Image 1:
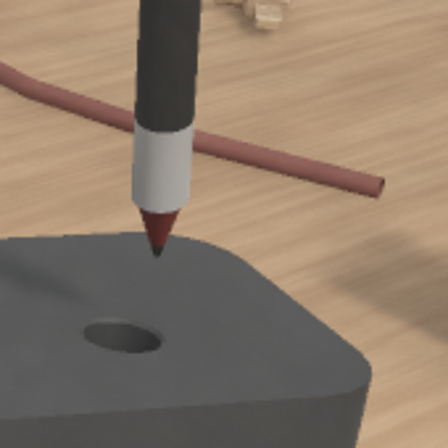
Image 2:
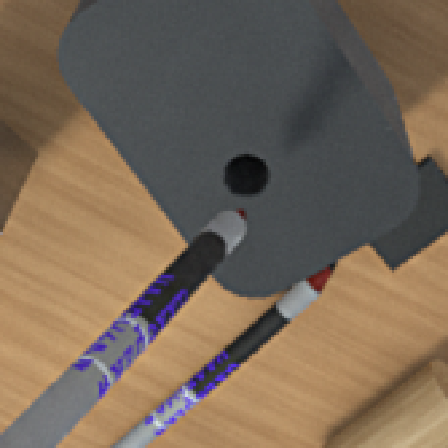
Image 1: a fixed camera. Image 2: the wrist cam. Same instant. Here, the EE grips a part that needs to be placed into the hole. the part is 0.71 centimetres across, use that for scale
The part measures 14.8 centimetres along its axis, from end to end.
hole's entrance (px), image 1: [121, 334]
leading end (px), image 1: [156, 255]
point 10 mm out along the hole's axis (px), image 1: [134, 261]
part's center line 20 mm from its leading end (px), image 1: [163, 122]
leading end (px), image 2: [244, 210]
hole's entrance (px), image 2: [246, 176]
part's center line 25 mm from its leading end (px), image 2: [203, 255]
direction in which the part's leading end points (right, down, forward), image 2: [0.51, -0.26, 0.82]
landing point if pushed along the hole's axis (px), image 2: [245, 186]
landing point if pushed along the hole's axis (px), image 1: [142, 339]

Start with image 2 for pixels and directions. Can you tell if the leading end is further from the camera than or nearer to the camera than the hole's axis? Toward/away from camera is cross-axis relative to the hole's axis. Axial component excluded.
further

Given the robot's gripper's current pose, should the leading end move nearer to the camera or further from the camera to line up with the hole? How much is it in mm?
3 mm nearer

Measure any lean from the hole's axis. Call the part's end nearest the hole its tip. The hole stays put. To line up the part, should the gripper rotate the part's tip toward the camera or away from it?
Rotate the tip 4.3° toward the camera.

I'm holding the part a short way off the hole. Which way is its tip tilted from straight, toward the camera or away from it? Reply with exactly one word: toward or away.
away

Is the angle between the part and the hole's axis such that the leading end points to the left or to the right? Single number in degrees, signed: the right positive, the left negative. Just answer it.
+17.7

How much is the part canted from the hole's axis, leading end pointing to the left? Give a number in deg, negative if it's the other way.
-17.7
